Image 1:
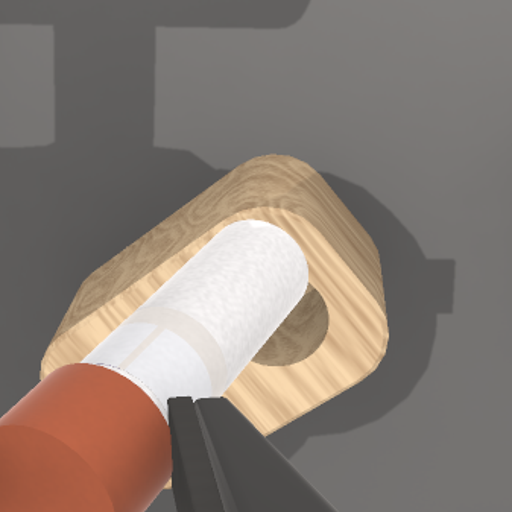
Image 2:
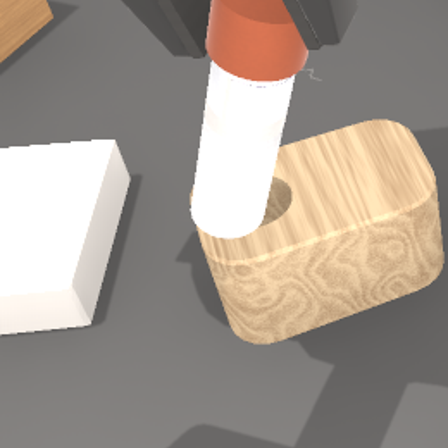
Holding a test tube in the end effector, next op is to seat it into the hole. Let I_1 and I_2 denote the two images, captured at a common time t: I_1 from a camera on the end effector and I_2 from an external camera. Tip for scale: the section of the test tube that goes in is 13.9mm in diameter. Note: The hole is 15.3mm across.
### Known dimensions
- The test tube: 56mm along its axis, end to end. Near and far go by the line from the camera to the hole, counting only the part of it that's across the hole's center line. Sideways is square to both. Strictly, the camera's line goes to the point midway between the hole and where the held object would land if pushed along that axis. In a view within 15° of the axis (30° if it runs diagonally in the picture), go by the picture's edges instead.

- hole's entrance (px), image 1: [273, 319]
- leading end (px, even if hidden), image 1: [260, 265]
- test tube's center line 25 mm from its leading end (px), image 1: [180, 350]
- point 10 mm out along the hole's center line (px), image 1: [270, 349]
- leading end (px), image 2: [227, 213]
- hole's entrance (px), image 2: [256, 201]
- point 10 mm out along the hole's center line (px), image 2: [246, 168]
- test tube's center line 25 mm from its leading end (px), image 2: [243, 125]
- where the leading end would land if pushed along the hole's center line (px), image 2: [237, 244]
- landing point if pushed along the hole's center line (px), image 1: [263, 240]
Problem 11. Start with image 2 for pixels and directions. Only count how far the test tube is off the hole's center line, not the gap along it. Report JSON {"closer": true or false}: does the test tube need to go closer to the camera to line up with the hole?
{"closer": false}
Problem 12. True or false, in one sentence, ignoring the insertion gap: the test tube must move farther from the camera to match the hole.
True, it must move farther from the camera.
